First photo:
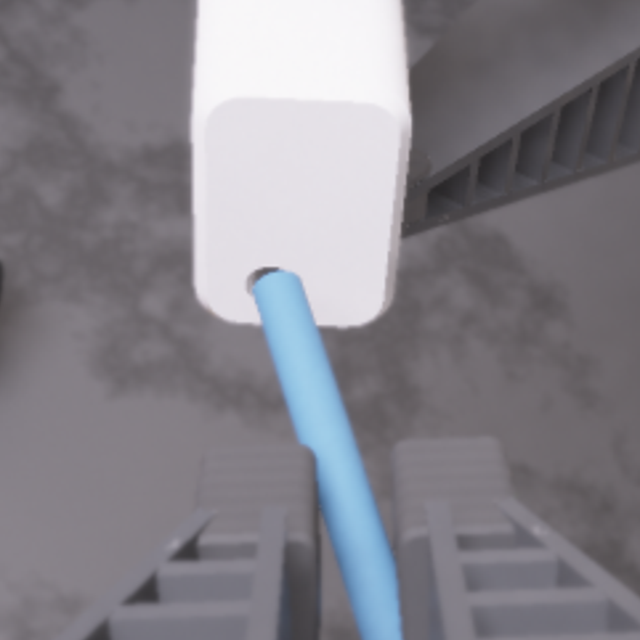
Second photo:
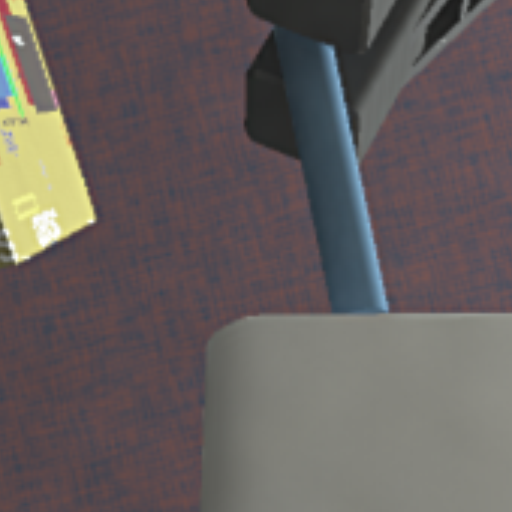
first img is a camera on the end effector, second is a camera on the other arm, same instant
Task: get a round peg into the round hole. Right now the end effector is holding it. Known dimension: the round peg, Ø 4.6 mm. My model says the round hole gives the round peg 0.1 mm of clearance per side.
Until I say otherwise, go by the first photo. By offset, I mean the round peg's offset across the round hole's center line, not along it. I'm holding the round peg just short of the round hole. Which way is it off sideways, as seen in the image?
Right.

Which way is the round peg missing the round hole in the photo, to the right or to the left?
It's missing it to the right.

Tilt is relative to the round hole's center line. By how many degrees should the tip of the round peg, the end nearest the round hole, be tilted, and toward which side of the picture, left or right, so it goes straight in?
15° to the right

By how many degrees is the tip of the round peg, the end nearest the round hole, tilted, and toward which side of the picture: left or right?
15° to the left

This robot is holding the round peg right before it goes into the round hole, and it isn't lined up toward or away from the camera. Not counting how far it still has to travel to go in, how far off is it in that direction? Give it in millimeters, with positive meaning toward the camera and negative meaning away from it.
+5.7 mm

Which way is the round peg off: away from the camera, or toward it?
toward

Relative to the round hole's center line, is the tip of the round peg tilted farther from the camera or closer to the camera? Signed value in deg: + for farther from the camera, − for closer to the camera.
-11

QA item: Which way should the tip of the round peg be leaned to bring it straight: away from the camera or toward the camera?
The tip should be leaned 11° away from the camera.

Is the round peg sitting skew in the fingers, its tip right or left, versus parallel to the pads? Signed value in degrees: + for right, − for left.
-14

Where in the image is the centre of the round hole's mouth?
[270, 285]

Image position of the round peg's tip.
[277, 287]

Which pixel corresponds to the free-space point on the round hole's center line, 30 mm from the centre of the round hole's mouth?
[269, 530]

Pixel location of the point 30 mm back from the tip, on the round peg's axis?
[371, 578]

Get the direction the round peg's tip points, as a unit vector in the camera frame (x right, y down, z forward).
[-0.29, -0.86, 0.42]

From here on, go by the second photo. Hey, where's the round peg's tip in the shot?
[361, 319]

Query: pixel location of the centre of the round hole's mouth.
[290, 391]

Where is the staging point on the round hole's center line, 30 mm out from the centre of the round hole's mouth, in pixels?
[294, 96]

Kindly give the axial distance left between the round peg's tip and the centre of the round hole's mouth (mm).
6.5 mm

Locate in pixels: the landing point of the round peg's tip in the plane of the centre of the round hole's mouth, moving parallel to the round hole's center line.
[361, 387]

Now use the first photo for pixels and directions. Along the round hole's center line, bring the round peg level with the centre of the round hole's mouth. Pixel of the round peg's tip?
[277, 239]

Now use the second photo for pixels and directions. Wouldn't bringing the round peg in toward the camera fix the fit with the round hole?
No
